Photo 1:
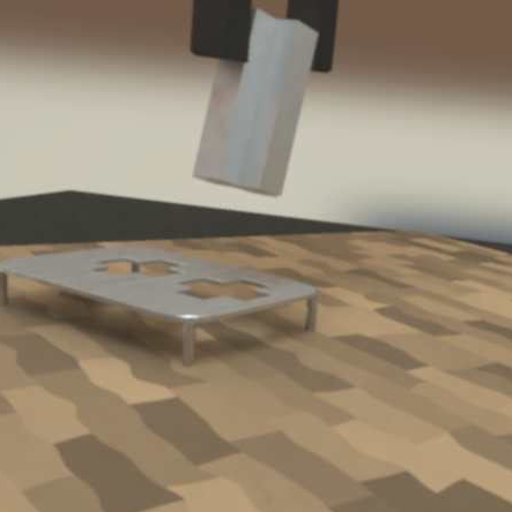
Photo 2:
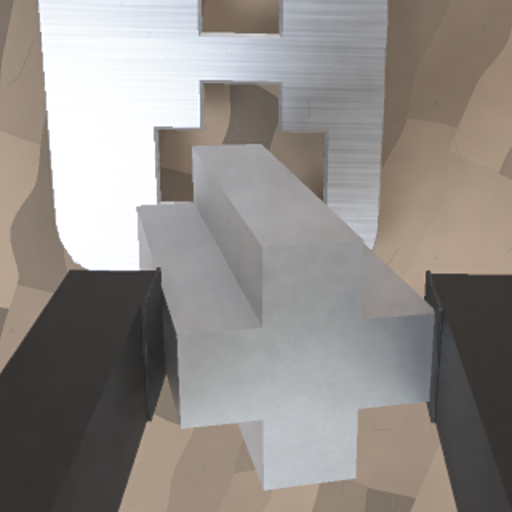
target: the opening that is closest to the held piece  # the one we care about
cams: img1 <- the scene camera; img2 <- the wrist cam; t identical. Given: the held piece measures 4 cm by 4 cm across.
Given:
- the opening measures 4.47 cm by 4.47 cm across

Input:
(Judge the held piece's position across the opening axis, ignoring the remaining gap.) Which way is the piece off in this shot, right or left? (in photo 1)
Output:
It's off to the right.

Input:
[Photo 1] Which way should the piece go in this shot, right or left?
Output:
It should go left.

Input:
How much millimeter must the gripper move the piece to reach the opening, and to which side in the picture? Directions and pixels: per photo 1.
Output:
3.6 mm to the left

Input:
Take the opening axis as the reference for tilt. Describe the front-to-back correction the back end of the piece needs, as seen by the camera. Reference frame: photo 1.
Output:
Leaning toward the camera

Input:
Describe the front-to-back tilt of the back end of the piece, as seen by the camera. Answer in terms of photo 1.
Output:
Leaning away from the camera

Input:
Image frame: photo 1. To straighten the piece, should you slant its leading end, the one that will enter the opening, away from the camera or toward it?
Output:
away

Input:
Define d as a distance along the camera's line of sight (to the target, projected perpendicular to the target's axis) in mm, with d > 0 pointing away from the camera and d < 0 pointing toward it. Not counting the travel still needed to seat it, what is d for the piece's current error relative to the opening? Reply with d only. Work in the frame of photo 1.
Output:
-3.1

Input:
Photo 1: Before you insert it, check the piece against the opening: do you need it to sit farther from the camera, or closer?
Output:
Farther

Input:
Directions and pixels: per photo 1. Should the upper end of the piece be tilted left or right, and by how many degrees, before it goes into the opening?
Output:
Left, 10 degrees

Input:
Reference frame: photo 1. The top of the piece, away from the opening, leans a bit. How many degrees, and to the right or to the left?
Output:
10° to the right
